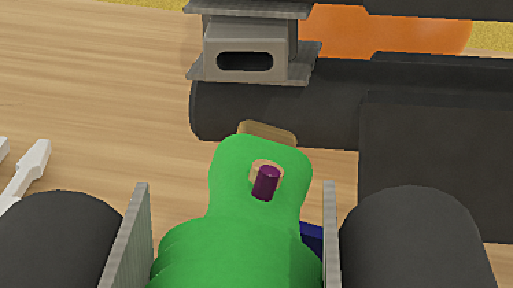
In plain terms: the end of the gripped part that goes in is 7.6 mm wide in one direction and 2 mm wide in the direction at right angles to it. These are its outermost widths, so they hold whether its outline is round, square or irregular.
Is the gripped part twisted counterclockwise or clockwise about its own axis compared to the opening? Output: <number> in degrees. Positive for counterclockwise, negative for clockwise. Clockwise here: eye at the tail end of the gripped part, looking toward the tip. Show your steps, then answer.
Across its tip, its midline runs from [243, 124] to [293, 139]
Matched to the opening, that would run from [242, 131] to [294, 132]
So it's rolled about 17° clockwise
Answer: -17
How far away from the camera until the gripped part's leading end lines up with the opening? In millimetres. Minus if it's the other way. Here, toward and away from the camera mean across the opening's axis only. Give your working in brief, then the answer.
Tip at [268, 131], opening at [244, 61]
Gap along the axis ≈ 22.2 mm
Pushed straight in, it lands at [274, 68]
Its miss has a component of 3.0 px away from the camera
Scale that way ≈ 6.26 px/mm
Offset = 3.0 / 6.26 = 0.5 mm
Answer: -0.5
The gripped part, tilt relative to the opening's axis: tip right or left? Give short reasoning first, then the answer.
Tip at [268, 131]
30 mm back along its center line: [244, 263]
If it were straight, that would be at [254, 267]
The difference has a component of 10.8 px left
At about 10.7 px/mm, that's 10.8 / 10.7 = 1.0 mm
Its tail end leans asin(1.0 / 30) = 2° that way, so its tip points right
Answer: Right
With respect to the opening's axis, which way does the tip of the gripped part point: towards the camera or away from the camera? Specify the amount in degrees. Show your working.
If it were straight, the gripped part would be seen about 25° from end-on
It's seen about 24° from end-on
Its tail end leans 25 - 24 = 1° towards the camera, so its tip points away from the camera
Answer: 1° away
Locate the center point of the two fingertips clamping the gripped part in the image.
[239, 274]
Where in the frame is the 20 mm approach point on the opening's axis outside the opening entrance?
[234, 116]
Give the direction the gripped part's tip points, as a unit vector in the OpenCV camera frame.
[0.00, -0.31, 0.95]
